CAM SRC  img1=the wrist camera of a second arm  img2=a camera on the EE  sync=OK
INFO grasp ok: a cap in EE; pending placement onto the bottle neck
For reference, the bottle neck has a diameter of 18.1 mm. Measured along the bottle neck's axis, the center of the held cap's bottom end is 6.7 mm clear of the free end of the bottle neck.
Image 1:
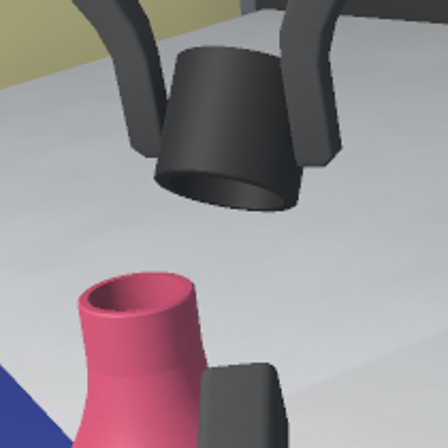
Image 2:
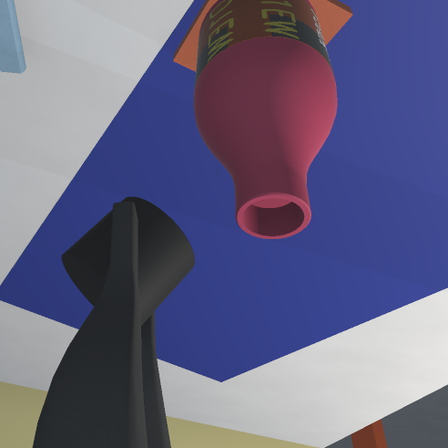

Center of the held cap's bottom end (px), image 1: [225, 192]
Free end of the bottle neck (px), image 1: [136, 292]
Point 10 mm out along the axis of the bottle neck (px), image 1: [127, 230]
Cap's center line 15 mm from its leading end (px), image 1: [241, 105]
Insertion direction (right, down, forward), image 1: [0.10, 0.93, 0.36]
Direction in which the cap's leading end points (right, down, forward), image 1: [-0.17, 0.97, -0.16]
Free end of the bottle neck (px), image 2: [272, 218]
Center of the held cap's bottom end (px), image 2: [156, 234]
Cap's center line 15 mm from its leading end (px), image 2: [115, 275]
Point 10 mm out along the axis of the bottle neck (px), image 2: [275, 251]
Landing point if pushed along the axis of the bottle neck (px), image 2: [159, 213]
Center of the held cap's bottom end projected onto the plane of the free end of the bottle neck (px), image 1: [229, 230]
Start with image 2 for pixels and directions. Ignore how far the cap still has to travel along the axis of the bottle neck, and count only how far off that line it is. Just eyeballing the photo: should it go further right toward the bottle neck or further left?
It should go further right.
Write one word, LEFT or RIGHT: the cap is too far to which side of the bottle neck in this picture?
LEFT
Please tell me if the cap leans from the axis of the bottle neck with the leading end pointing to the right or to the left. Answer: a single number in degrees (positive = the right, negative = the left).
34
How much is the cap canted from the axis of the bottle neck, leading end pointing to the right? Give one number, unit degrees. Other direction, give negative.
34
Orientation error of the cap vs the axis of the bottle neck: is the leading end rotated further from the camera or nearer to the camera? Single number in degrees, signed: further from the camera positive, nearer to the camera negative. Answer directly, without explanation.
-1
